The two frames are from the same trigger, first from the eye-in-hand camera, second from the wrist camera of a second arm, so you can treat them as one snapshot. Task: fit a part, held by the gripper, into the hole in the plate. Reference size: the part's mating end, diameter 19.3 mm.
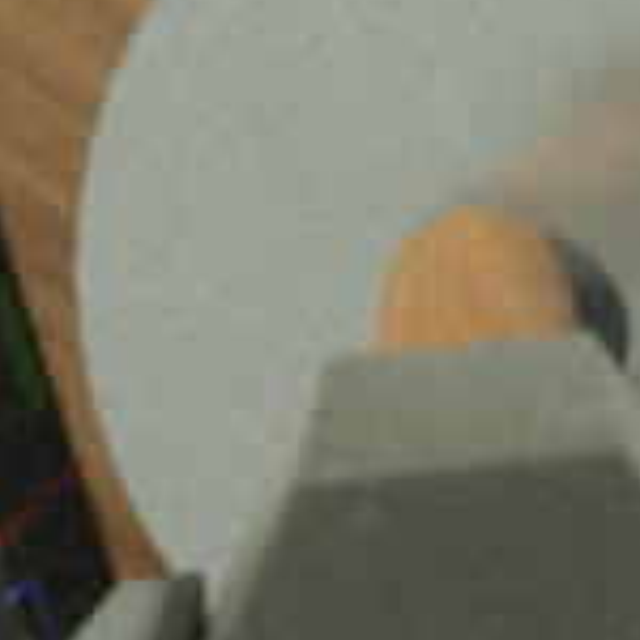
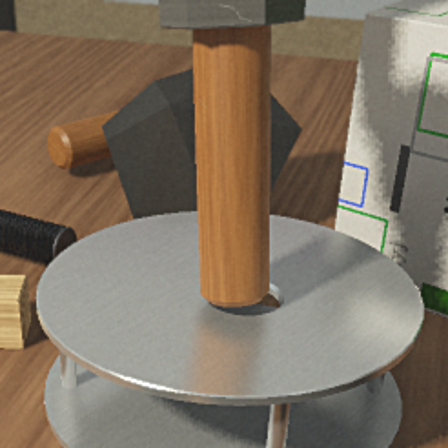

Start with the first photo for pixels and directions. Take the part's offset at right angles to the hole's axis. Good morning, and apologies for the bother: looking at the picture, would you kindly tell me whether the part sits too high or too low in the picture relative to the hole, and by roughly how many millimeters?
Too high, by 5.0 mm

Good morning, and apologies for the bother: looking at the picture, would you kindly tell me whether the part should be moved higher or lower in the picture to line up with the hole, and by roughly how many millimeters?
Lower, by 5.0 mm

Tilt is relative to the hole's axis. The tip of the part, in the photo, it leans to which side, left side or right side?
left

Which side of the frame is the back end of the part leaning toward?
Right

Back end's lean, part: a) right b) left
a

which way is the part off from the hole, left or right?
left

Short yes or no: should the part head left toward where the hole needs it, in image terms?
No
